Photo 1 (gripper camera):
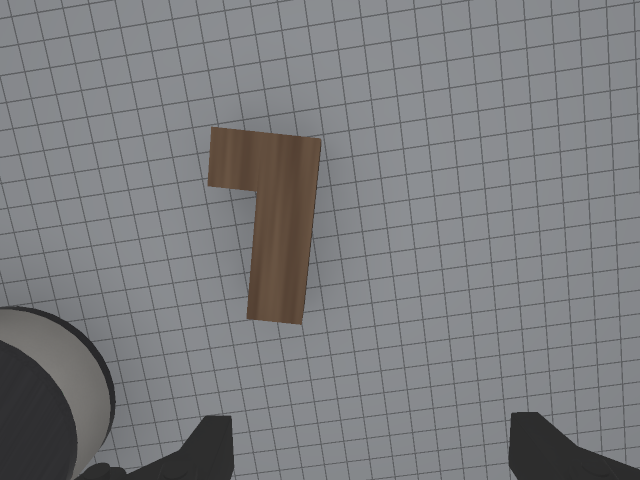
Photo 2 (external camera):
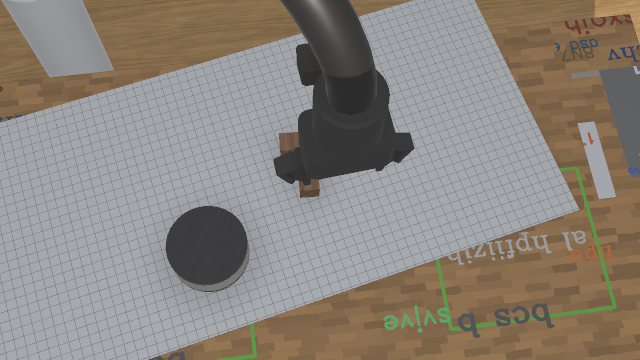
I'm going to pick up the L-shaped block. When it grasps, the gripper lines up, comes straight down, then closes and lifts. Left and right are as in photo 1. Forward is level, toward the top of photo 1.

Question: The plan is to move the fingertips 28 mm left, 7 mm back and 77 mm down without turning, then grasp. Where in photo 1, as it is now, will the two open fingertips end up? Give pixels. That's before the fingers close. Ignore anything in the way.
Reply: (208, 344) and (365, 342)

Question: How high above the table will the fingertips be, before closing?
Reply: 6 mm

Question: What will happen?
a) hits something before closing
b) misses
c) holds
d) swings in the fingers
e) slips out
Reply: b

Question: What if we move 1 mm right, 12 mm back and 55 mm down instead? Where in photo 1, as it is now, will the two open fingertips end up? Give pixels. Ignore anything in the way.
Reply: (268, 379) and (447, 377)
